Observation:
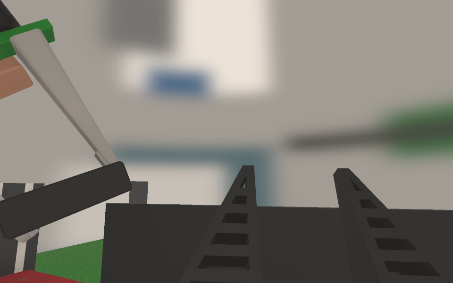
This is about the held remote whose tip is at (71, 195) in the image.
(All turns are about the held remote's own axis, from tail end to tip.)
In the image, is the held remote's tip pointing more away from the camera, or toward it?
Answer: Toward

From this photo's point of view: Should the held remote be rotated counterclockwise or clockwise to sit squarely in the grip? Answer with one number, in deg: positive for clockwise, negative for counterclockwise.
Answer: -17
